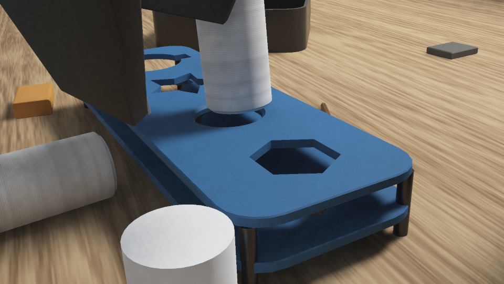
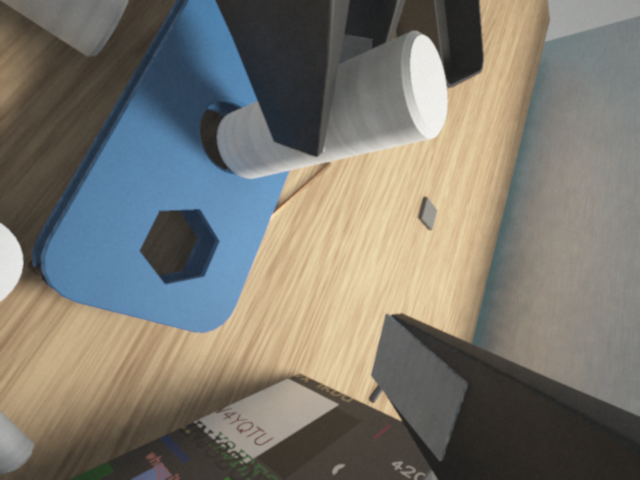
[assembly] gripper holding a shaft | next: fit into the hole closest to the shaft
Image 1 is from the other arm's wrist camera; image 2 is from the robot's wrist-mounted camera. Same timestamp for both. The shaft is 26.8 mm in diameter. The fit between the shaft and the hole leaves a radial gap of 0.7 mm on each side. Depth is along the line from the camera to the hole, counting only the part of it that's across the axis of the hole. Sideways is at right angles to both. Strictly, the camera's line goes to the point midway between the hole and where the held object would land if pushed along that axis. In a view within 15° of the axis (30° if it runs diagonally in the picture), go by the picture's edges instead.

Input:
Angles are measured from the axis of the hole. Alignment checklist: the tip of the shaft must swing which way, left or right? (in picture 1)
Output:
left

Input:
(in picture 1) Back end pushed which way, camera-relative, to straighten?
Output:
Toward the camera.

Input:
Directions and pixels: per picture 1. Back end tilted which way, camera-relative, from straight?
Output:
Away from the camera.
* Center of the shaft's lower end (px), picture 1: (239, 105)
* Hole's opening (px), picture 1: (228, 113)
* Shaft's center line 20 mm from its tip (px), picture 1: (234, 56)
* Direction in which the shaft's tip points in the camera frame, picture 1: [0.09, 0.94, 0.33]
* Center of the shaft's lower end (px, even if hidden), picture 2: (243, 146)
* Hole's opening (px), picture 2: (233, 136)
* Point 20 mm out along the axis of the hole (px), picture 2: (264, 129)
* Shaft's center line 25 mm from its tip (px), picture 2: (285, 132)
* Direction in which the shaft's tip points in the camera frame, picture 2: [-0.76, 0.02, 0.65]
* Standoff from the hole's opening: 3.0 mm
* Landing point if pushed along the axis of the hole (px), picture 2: (239, 147)
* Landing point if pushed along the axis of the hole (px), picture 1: (239, 112)
